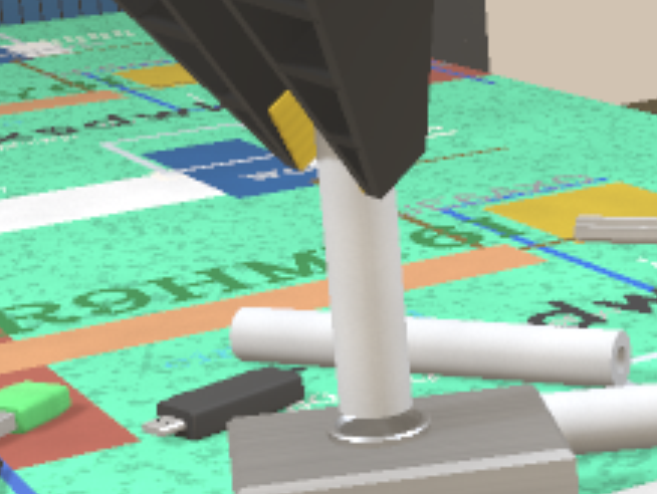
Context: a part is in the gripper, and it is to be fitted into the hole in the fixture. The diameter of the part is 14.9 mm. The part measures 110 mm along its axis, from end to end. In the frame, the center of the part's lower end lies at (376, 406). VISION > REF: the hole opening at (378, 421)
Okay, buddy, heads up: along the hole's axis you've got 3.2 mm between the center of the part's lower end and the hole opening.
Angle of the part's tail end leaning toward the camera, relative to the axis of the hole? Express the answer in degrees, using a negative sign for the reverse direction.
0
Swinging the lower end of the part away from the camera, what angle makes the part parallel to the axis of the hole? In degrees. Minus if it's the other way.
0
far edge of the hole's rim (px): (377, 408)
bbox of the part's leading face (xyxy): [339, 394, 412, 418]
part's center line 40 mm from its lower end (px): (360, 217)
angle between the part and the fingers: 33 deg
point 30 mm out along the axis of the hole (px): (367, 280)
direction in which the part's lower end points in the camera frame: [0.04, 0.96, 0.27]
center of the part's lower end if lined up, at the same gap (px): (377, 406)
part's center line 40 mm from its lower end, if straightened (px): (360, 217)
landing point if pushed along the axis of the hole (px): (377, 421)
